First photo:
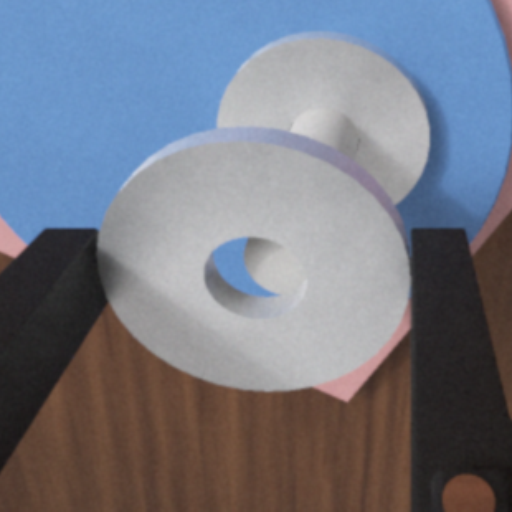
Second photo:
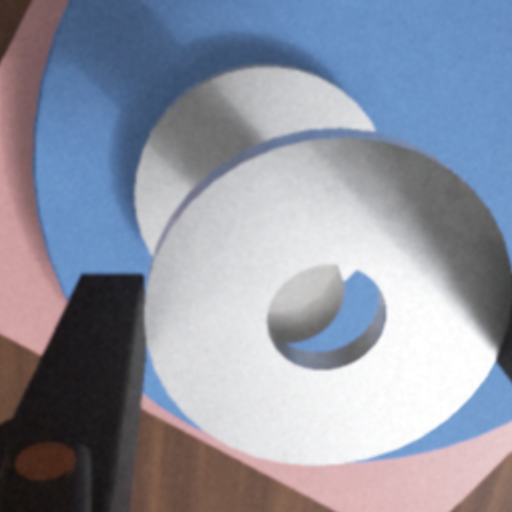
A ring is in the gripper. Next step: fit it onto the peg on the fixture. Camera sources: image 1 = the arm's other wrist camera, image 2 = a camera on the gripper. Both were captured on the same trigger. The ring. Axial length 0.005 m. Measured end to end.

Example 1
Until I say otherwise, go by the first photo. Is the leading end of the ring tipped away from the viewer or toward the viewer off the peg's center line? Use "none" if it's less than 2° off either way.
none
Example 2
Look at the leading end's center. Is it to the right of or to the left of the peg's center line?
left
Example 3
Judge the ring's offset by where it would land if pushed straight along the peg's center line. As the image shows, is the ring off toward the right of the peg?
No
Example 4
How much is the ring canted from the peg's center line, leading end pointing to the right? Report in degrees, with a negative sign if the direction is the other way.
+0.4
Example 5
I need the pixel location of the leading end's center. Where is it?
(262, 258)
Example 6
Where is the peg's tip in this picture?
(291, 260)
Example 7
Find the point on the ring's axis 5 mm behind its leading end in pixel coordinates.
(255, 278)
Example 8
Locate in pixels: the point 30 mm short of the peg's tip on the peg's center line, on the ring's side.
(246, 422)
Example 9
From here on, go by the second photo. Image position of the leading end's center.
(320, 301)
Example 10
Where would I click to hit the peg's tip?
(288, 294)
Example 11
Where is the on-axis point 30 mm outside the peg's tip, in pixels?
(323, 420)
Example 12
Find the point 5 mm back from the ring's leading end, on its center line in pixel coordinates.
(326, 319)
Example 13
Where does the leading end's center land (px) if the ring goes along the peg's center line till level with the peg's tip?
(320, 299)
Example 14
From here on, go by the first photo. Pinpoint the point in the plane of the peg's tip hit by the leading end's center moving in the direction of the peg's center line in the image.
(263, 256)
